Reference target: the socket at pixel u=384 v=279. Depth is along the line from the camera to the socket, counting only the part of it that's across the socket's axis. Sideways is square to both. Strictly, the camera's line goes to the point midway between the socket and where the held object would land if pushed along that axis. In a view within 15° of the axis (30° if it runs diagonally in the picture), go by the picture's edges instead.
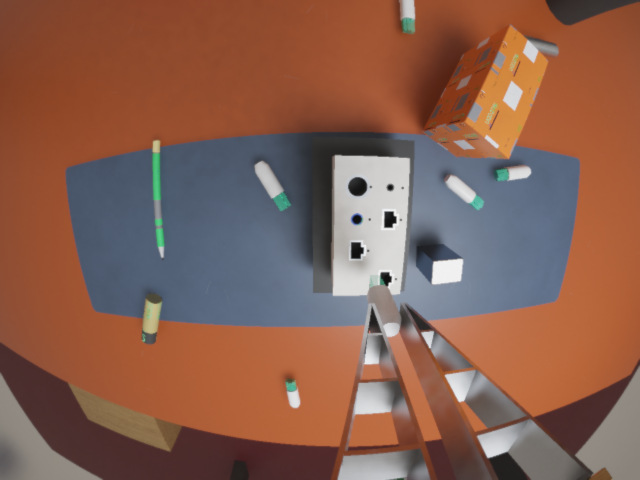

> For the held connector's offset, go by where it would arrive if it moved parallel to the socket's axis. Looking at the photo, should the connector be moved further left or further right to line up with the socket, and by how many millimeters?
Further right, 7.5 mm

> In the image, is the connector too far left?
Yes

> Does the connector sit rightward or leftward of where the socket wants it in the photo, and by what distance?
Leftward, 7.5 mm

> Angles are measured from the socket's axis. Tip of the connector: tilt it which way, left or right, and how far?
2° to the left

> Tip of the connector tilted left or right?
Right

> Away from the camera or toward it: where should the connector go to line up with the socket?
Away from it

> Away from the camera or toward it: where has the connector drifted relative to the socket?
Toward it

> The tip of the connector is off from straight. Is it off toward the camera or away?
toward

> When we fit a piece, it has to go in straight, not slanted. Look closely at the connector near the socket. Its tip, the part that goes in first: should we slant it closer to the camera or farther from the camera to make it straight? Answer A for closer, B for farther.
B
